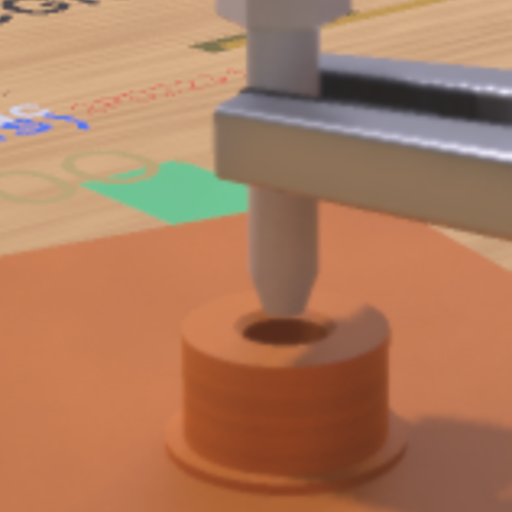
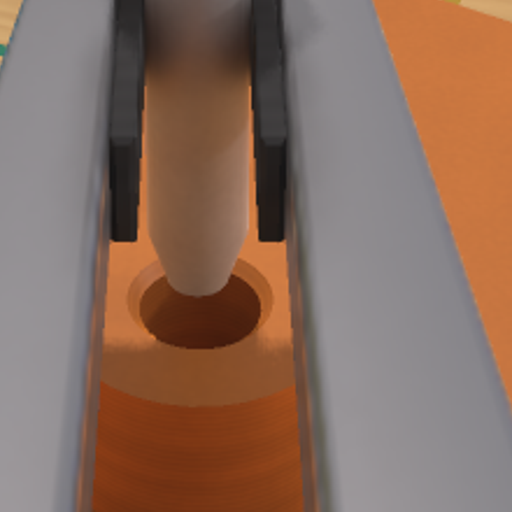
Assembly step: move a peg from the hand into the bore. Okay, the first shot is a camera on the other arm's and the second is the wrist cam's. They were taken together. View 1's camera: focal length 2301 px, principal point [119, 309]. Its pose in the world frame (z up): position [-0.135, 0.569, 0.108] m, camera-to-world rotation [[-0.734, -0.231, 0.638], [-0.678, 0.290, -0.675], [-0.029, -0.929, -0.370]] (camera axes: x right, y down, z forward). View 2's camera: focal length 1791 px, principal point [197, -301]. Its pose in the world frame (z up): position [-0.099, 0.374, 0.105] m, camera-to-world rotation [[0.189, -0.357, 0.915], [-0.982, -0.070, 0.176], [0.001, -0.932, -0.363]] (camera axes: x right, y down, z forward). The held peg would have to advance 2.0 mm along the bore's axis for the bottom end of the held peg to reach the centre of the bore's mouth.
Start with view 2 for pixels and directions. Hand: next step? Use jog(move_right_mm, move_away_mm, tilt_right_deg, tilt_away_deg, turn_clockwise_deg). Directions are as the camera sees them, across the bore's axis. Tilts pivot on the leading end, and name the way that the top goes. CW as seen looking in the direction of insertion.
jog(0.2, 0.0, 0, 0, 0)
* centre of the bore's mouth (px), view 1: [285, 326]
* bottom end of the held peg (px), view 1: [284, 309]
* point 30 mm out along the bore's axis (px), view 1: [284, 51]
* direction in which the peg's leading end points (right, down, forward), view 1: [0.03, 0.93, 0.37]
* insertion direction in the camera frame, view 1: [0.03, 0.93, 0.37]
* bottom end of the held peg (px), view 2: [197, 275]
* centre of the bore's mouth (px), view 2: [200, 298]
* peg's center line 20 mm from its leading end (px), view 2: [197, 40]
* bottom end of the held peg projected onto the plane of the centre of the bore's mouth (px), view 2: [197, 298]
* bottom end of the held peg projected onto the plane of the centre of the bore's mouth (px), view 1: [284, 326]
